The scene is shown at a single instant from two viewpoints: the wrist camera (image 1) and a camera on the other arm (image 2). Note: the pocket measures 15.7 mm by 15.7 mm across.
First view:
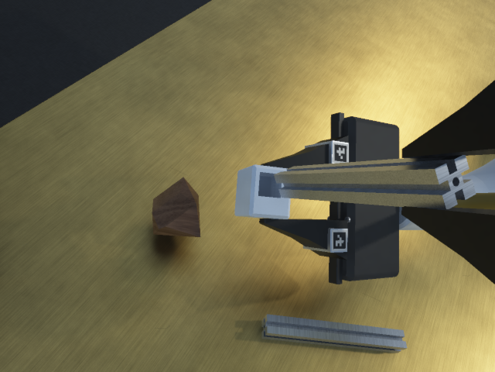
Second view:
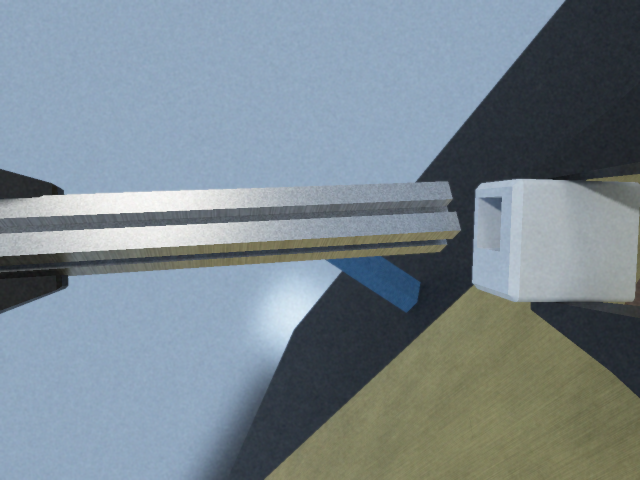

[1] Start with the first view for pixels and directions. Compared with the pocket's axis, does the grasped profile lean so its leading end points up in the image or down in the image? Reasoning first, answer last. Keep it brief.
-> Leading end at (287, 181)
50 mm back along its center line: (334, 181)
If it were straight, that would be at (326, 174)
The difference has a component of 8.6 px down in the image
At about 1.98 px/mm, that's 8.6 / 1.98 = 4.3 mm
Its back end leans asin(4.3 / 50) = 5° that way, so its leading end points up in the image
Answer: Up

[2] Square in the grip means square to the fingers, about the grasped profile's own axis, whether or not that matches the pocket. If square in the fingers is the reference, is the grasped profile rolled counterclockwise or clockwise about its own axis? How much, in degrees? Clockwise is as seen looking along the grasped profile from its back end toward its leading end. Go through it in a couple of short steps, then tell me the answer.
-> Across its leading end, its midline runs from (283, 170) to (291, 193)
Square in the fingers, that would run from (287, 169) to (287, 193)
So it's rolled about 21° counterclockwise
Answer: Counterclockwise, 21°

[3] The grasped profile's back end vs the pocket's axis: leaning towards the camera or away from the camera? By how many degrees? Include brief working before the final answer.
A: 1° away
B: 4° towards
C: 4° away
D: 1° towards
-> If it were straight, the grasped profile would be seen about 24° from end-on
It's seen about 28° from end-on
Its back end leans 28 - 24 = 4° away from the camera, so its leading end points towards the camera
Answer: C

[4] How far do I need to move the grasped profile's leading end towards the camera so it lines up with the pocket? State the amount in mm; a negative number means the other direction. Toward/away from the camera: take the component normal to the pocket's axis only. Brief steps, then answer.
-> The first view: leading end at (287, 181), pocket at (270, 185)
The second view: leading end at (443, 217), pocket at (488, 223)
Let g be the gap along the axis, d the offset away from the first view's camera, and s the offset downward in the first view
s ≈ 0.0 mm
In the first view it looks 10.9 mm out along the axis: 0.36 g + 0.93 d = 10.9
In the second view it looks 12.2 mm out along the axis: 0.91 g - 0.41 d - 0.11 s = 12.2
Solving: g = 15.9 mm, d = 5.6 mm
Answer: 5.6

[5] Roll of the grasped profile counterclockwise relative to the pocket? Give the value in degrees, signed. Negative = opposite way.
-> 27

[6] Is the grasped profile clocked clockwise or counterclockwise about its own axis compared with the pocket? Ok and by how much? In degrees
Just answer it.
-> Counterclockwise, 27°
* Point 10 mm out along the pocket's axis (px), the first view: (275, 184)
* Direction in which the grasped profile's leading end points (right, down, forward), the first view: [-0.38, -0.01, 0.92]
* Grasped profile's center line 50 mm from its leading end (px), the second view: (268, 226)
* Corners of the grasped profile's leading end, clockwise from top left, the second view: (448, 181), (461, 230), (439, 251), (428, 206)
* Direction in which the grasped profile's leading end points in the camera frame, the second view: [0.98, -0.06, 0.21]
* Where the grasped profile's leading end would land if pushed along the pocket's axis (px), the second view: (497, 218)
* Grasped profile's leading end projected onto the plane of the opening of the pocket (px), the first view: (278, 183)
